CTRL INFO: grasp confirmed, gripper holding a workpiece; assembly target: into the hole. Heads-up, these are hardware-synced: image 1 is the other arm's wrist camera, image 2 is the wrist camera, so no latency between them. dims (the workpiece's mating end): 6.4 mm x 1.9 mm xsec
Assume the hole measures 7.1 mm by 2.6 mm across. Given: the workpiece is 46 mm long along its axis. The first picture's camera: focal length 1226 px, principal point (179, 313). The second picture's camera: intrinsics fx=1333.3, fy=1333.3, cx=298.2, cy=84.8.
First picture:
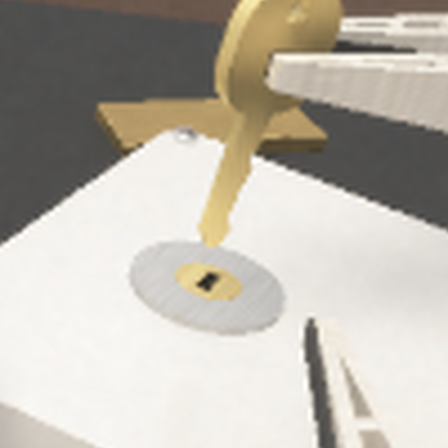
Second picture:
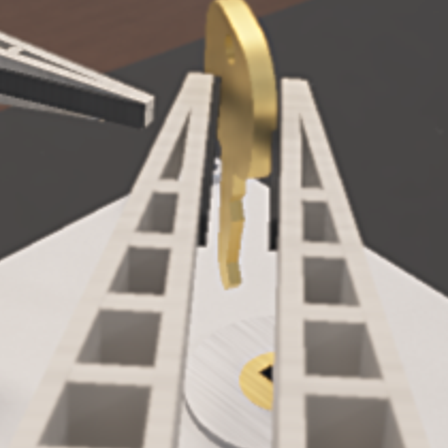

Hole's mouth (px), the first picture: (208, 281)
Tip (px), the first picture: (209, 244)
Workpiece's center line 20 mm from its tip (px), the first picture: (247, 136)
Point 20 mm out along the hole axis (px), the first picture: (235, 182)
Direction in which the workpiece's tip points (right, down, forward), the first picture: [-0.29, 0.83, 0.48]
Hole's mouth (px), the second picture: (281, 381)
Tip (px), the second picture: (229, 284)
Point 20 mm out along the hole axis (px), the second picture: (289, 274)
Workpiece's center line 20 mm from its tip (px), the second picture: (234, 178)
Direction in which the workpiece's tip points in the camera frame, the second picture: [-0.07, 0.81, 0.59]
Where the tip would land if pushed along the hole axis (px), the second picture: (226, 349)
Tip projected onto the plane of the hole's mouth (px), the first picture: (192, 307)

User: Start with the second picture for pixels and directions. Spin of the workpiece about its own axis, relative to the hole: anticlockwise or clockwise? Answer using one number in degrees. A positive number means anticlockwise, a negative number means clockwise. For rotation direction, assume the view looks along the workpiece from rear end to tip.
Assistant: -27

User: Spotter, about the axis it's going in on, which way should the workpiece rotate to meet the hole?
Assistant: Counterclockwise

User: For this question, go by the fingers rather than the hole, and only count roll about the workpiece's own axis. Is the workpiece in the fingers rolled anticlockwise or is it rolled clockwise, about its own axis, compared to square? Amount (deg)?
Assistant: Anticlockwise, 19°

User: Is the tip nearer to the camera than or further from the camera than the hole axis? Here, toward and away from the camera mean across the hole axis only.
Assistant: Further

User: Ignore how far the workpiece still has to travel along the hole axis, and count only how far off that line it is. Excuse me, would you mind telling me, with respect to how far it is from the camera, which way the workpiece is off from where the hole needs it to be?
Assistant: Too far from the camera

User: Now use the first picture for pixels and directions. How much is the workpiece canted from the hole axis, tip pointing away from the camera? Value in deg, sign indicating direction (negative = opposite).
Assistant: -2

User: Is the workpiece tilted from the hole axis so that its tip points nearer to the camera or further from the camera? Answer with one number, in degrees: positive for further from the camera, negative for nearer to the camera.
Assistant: -2

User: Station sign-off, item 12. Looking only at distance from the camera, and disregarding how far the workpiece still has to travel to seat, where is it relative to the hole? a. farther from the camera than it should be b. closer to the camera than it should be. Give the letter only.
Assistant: b

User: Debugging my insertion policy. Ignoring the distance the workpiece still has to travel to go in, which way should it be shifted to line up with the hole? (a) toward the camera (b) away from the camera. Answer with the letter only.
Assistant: b
